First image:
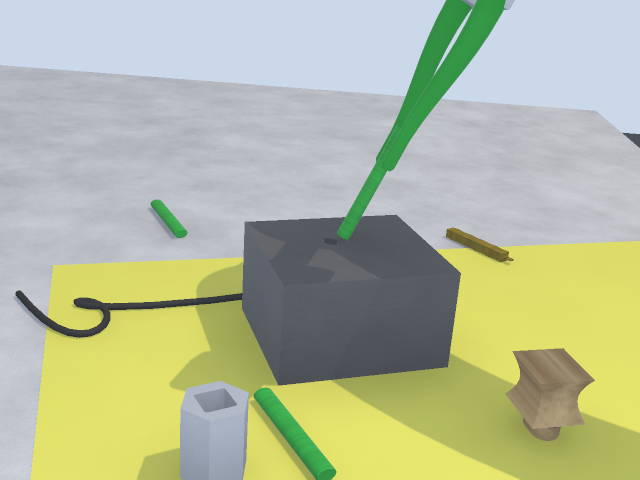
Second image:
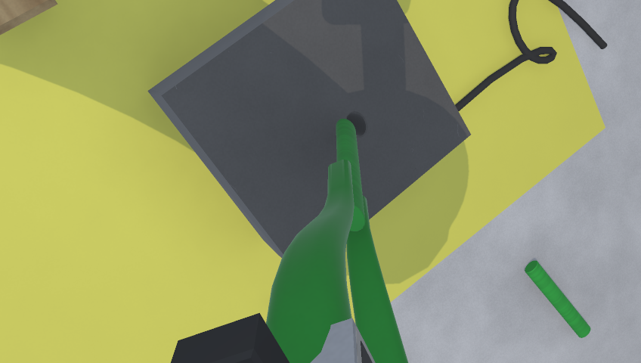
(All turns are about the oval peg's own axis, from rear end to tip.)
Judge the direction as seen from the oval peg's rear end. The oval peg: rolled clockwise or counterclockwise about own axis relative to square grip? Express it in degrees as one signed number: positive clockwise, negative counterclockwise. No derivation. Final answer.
-5
